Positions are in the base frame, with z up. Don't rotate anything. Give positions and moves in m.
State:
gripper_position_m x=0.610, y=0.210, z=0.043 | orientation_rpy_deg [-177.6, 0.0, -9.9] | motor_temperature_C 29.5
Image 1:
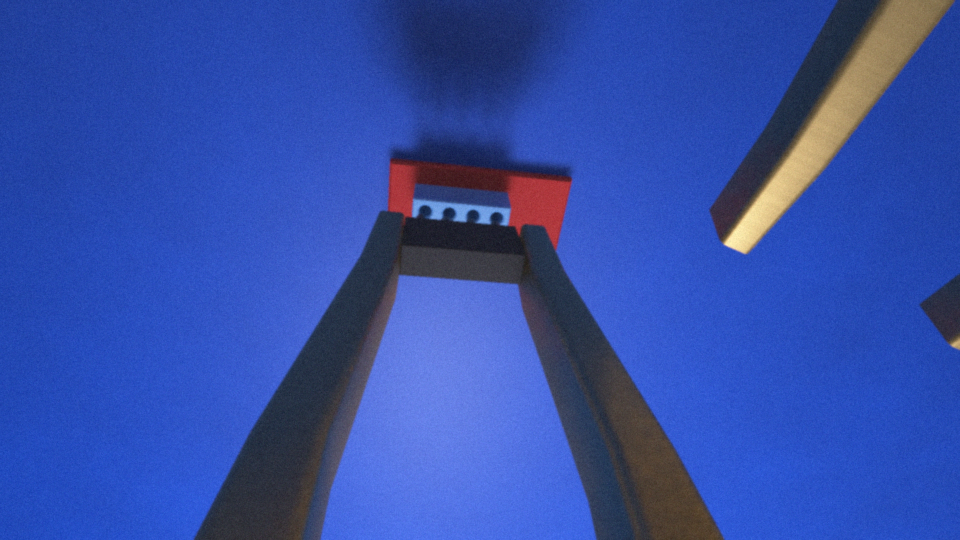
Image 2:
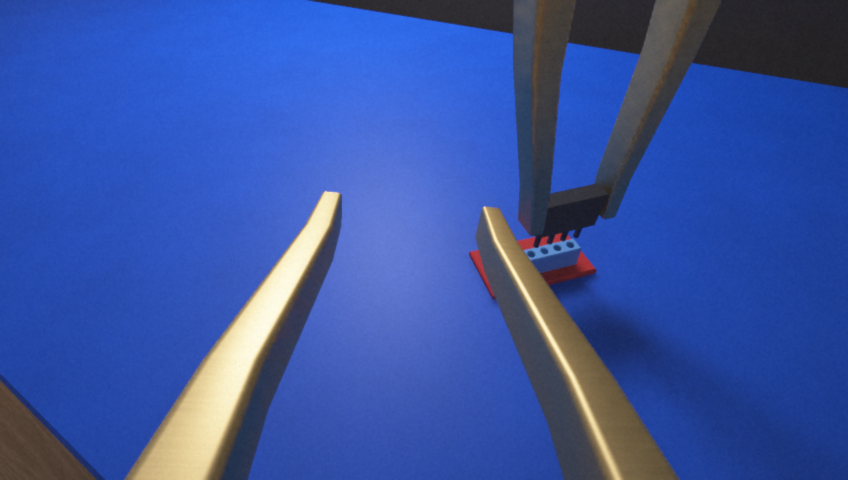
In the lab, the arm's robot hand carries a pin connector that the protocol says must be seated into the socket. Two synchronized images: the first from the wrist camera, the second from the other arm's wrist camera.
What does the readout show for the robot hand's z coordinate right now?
0.043
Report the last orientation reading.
[-177.6, 0.0, -9.9]
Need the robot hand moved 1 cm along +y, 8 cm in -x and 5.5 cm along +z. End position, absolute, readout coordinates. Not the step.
x=0.530, y=0.220, z=0.098
